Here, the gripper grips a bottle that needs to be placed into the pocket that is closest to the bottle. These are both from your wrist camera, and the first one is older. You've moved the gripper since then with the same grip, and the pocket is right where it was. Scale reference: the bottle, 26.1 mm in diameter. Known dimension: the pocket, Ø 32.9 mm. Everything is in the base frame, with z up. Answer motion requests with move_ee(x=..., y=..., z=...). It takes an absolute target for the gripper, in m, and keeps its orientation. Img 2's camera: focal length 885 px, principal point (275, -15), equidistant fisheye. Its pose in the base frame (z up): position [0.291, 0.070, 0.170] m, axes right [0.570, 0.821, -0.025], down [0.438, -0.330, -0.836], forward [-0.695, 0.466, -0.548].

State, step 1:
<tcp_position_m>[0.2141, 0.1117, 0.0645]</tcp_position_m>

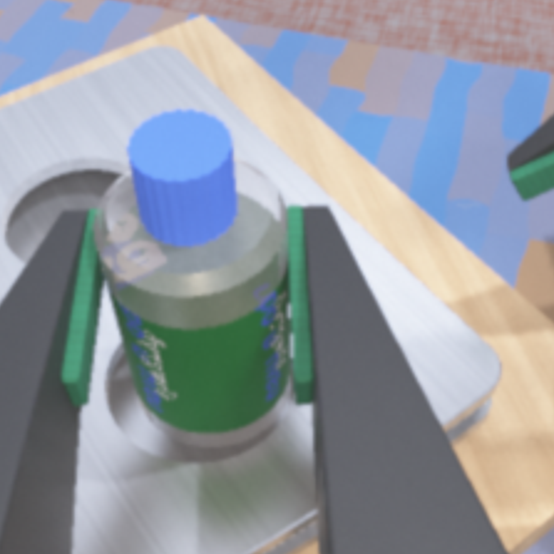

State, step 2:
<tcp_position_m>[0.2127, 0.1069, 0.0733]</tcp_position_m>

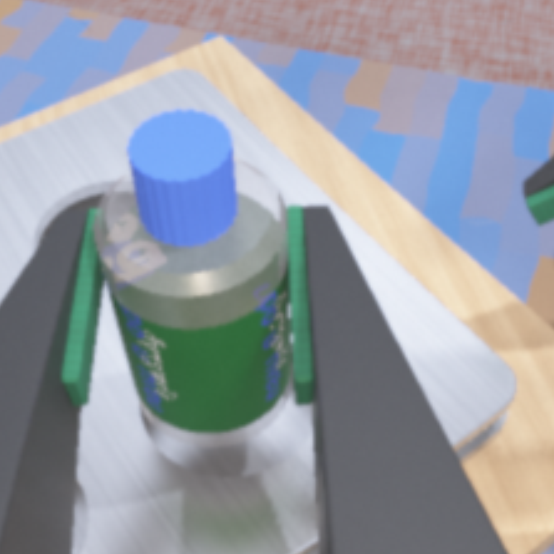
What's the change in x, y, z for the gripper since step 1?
[-0.0014, -0.0048, 0.0088]
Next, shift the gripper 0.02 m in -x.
move_ee(x=0.1927, y=0.1069, z=0.0733)
